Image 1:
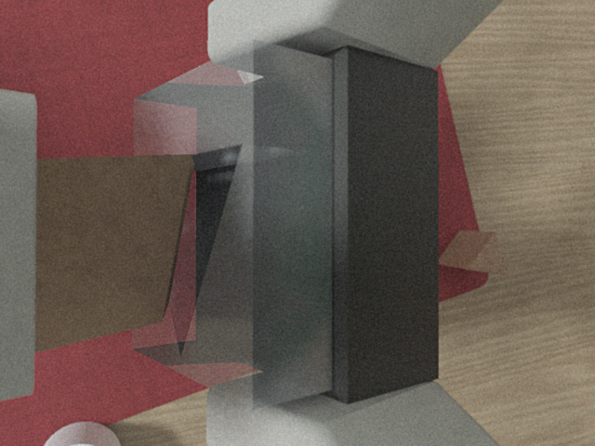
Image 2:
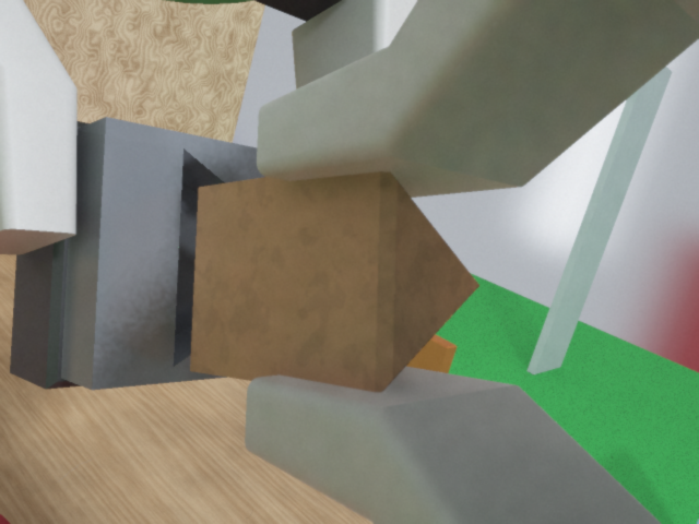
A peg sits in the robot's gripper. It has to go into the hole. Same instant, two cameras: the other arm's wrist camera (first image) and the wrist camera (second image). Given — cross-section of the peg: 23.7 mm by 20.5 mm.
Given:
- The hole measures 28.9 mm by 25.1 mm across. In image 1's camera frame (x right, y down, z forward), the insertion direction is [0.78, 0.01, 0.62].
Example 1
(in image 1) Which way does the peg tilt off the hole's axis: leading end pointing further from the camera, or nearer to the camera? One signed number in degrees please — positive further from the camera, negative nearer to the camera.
2
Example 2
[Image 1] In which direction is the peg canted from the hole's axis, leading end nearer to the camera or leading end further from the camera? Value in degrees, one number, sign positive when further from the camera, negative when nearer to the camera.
2
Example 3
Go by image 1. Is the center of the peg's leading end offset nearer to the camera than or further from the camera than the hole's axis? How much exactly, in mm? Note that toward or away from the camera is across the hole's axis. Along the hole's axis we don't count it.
3 mm further
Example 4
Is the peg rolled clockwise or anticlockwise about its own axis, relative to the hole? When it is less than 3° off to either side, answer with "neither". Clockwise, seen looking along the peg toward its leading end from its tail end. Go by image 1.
neither
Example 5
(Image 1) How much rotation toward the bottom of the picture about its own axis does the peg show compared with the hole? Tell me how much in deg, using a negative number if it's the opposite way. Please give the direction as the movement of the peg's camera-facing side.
1
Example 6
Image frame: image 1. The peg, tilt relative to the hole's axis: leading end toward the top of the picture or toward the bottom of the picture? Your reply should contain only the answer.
Up
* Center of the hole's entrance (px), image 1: (181, 223)
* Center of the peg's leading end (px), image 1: (161, 215)
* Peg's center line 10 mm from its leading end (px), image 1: (80, 223)
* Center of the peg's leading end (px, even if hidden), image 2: (230, 280)
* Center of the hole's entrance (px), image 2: (232, 259)
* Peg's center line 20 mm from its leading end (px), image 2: (339, 280)
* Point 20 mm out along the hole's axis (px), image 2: (325, 259)
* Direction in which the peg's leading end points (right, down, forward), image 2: [-0.77, 0.02, 0.64]
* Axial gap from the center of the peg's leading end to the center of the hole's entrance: 1 mm
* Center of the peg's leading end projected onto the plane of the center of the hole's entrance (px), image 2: (225, 280)
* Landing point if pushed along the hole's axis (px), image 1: (171, 215)
